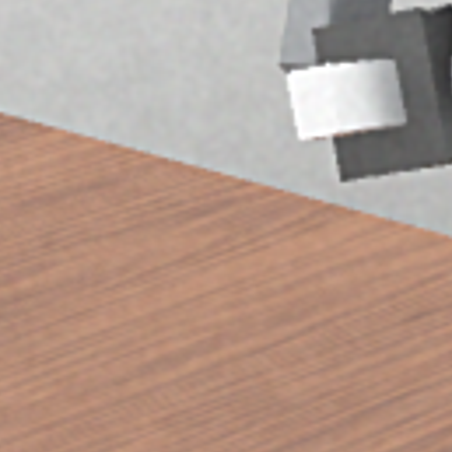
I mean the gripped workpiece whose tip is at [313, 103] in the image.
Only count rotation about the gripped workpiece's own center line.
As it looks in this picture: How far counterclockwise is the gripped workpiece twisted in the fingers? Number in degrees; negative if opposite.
14.6

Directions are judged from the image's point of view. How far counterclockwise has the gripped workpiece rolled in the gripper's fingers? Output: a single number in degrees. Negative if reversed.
14.6
